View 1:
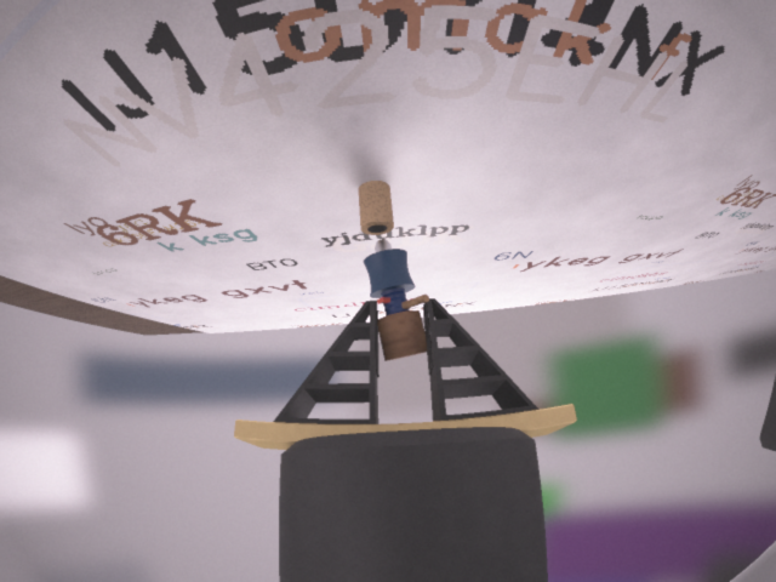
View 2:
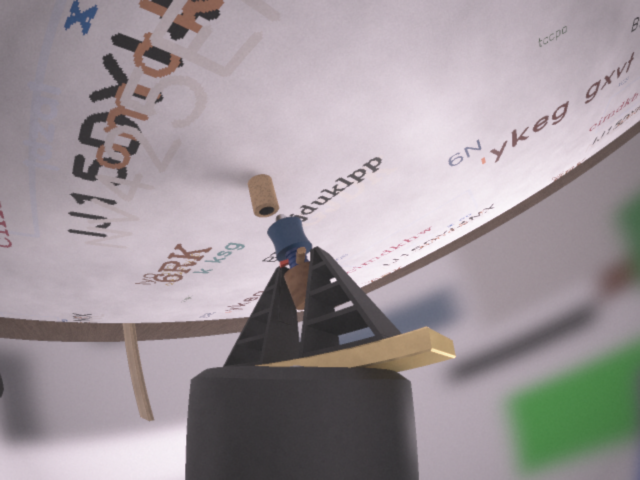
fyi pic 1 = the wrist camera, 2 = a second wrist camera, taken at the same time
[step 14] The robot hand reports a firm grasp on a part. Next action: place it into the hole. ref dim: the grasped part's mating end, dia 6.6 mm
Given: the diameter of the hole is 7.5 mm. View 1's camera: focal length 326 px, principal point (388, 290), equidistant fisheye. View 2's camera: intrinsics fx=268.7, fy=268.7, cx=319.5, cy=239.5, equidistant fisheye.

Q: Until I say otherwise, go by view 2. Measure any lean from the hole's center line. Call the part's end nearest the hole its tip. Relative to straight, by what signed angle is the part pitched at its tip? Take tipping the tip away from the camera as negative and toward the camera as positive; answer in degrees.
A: -5°

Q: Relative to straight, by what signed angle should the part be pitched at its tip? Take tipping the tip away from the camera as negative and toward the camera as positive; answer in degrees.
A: +5°

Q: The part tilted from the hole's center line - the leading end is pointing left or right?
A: left

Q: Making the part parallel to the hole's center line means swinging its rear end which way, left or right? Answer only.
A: left

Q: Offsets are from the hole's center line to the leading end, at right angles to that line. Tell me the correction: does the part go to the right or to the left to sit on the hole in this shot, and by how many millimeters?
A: To the left, 6 millimeters

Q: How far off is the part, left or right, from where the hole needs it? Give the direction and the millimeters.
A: 6 mm right

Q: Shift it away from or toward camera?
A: Toward
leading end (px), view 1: (381, 241)
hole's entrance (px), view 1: (377, 228)
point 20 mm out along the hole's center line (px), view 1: (381, 280)
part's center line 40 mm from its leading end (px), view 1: (403, 342)
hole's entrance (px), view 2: (266, 211)
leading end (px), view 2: (280, 216)
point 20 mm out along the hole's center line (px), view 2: (276, 248)
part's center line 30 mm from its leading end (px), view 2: (301, 270)
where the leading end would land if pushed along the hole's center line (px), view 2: (279, 212)
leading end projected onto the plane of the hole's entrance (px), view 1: (381, 235)

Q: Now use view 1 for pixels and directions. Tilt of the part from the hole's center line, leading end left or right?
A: left

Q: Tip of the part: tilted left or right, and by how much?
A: Left by 7°

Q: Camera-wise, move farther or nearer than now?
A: Nearer

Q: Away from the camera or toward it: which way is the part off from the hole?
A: away
